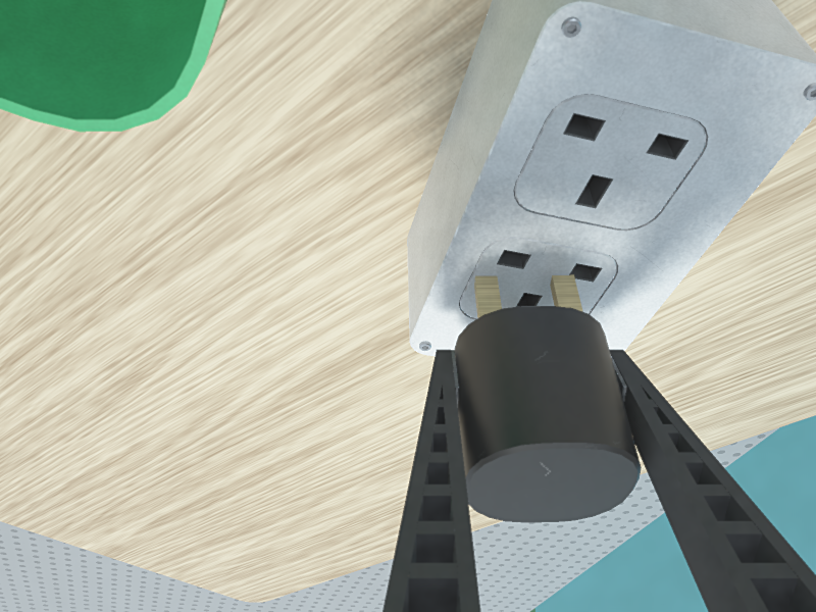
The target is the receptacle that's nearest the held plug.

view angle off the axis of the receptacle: 48 degrees
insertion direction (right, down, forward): [-0.02, -0.75, 0.67]
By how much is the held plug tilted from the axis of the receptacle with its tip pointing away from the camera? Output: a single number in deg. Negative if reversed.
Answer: 1
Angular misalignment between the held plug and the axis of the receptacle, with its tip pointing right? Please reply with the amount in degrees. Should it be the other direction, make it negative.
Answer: 0
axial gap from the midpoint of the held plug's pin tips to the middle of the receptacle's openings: 1.3 mm
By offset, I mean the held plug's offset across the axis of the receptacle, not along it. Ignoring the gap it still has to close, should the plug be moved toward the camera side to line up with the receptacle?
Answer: Yes
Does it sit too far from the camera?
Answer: Yes.
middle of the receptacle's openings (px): (536, 288)
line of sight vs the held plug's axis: 48 degrees
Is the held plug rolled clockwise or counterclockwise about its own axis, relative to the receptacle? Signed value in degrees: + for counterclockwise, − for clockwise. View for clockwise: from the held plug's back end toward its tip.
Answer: 15
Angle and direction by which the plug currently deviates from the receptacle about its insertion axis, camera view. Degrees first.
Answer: 15° counterclockwise
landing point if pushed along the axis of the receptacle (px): (519, 298)
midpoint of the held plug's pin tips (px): (519, 301)
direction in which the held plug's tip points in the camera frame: [-0.01, -0.74, 0.67]
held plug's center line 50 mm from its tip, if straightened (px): (544, 449)
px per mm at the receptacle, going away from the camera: 2.3
